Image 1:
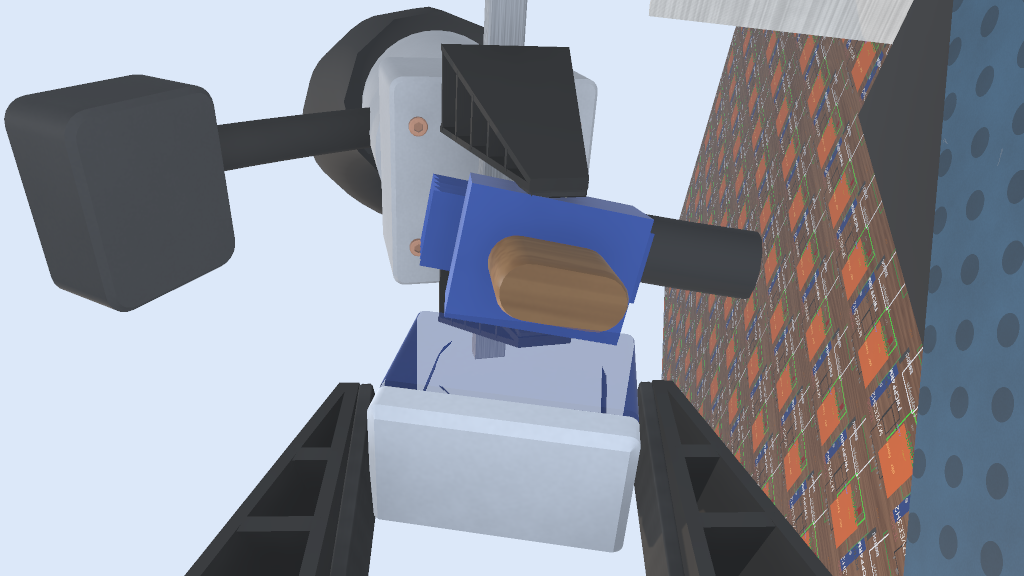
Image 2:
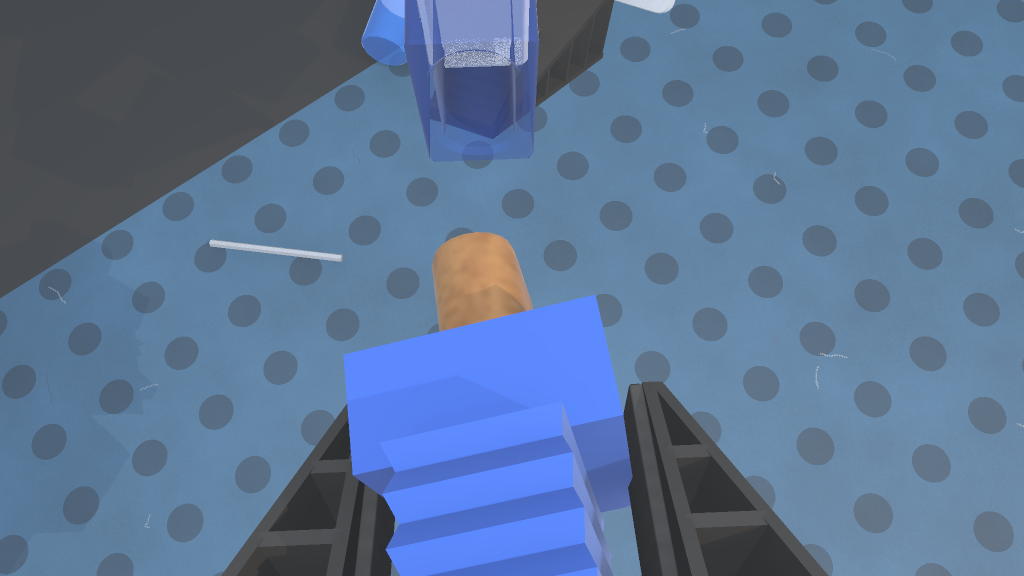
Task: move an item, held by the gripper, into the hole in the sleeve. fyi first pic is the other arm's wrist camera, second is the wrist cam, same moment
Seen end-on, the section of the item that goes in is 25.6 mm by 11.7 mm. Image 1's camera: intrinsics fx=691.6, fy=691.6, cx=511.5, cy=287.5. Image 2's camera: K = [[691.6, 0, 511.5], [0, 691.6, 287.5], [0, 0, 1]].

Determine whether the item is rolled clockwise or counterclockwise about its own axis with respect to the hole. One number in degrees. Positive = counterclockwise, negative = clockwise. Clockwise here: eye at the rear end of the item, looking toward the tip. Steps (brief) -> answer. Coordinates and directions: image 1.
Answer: Across its tip, its midline runs from [500, 287] to [625, 309]
Matched to the hole, that would run from [499, 298] to [627, 300]
So it's rolled about 9° counterclockwise
=> +9

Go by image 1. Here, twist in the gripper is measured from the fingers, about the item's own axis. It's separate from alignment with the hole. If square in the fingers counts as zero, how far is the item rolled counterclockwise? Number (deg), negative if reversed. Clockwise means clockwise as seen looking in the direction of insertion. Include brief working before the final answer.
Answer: Across its tip, its midline runs from [500, 287] to [625, 309]
Square in the fingers, that would run from [499, 298] to [627, 299]
So it's rolled about 10° counterclockwise
=> +10

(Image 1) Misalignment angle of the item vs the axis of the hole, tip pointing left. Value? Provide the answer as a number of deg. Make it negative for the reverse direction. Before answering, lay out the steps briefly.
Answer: Tip at [564, 299]
50 mm back along its center line: [527, 228]
If it were straight, that would be at [576, 208]
The difference has a component of 44.9 px left
At about 4.01 px/mm, that's 44.9 / 4.01 = 11.2 mm
Its rear end leans asin(11.2 / 50) = 13° that way, so its tip points right
=> -13

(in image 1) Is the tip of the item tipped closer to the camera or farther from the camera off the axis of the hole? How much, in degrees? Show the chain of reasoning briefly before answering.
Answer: Tip at [564, 299]
50 mm back along its center line: [527, 228]
If it were straight, that would be at [576, 208]
The difference has a component of 25.7 px farther from the camera
At about 3.77 px/mm, that's 25.7 / 3.77 = 6.8 mm
Its rear end leans asin(6.8 / 50) = 8° that way, so its tip points closer to the camera
=> Closer, 8°

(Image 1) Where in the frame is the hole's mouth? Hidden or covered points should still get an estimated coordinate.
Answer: [521, 372]

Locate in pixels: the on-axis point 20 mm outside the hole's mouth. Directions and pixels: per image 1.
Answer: [534, 310]

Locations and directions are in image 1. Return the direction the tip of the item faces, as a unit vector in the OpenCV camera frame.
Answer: [0.11, 0.34, -0.93]

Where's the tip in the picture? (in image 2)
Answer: [484, 280]

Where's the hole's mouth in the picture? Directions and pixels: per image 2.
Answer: [477, 109]

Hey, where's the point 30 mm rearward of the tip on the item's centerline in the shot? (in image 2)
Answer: [517, 480]

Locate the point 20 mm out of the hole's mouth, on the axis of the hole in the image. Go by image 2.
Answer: [480, 229]

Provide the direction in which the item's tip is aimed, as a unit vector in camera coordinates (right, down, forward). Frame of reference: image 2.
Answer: [-0.16, -0.83, 0.53]

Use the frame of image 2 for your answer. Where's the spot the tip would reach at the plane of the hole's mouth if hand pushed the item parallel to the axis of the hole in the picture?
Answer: [479, 126]

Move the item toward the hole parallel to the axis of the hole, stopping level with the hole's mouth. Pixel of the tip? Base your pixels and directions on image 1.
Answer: [553, 377]

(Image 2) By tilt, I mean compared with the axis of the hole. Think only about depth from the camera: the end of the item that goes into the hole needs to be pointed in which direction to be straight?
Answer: Toward the camera

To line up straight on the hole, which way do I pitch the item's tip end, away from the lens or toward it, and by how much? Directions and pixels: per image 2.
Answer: Toward the lens, 14°

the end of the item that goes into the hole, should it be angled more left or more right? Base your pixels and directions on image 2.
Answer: right

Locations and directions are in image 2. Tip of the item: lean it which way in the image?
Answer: Right
